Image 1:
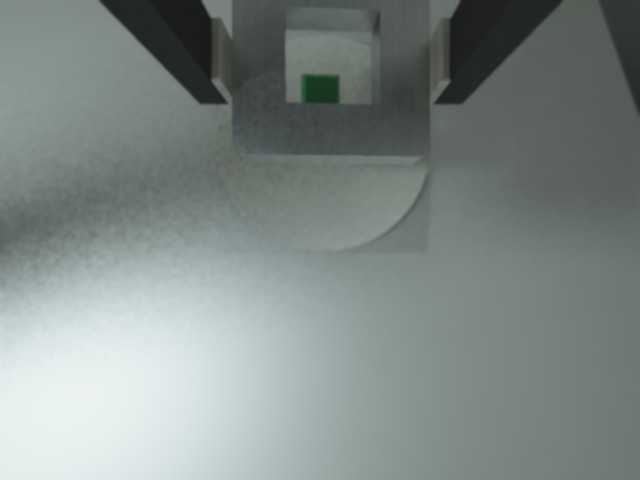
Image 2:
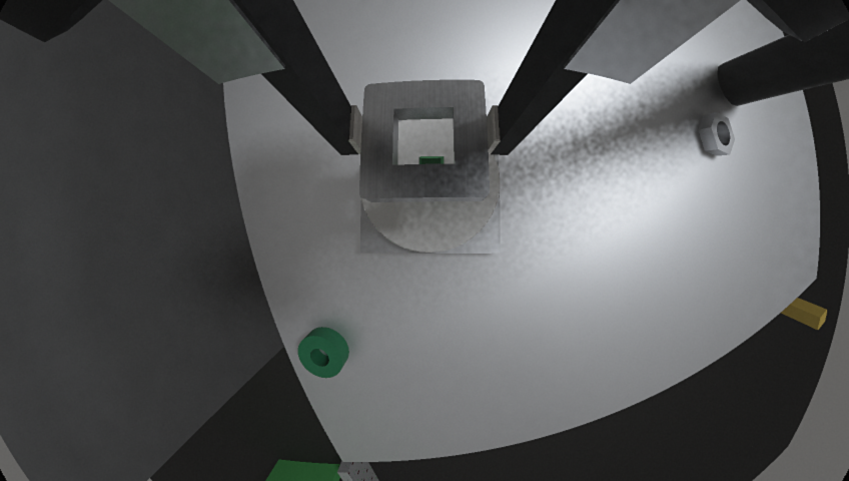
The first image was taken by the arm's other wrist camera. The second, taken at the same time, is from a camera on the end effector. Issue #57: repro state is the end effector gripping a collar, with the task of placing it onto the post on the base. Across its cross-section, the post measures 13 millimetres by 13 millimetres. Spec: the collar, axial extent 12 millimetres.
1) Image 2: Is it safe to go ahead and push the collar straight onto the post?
Yes. It's lined up and straight, so slide it straight on.
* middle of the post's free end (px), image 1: (320, 91)
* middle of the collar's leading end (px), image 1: (329, 74)
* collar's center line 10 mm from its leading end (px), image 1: (331, 59)
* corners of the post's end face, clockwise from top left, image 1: (305, 76), (335, 77), (335, 107), (305, 106)
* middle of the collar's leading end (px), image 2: (425, 144)
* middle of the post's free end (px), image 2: (431, 167)
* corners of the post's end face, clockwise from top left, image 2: (421, 158), (441, 158), (441, 177), (421, 177)
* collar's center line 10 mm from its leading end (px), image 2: (423, 136)
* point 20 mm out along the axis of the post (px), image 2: (428, 157)
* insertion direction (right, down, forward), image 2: [0.07, 0.00, 1.00]
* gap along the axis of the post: 26.9 mm
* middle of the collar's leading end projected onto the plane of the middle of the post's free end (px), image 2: (429, 160)
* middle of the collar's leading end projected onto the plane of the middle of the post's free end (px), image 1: (323, 103)
